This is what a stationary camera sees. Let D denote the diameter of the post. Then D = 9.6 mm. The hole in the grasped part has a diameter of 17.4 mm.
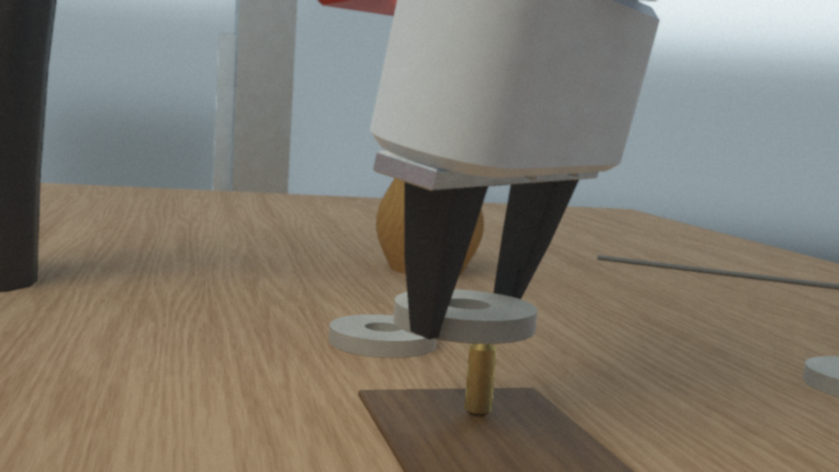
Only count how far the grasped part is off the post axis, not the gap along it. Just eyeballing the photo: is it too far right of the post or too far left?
It's too far left.
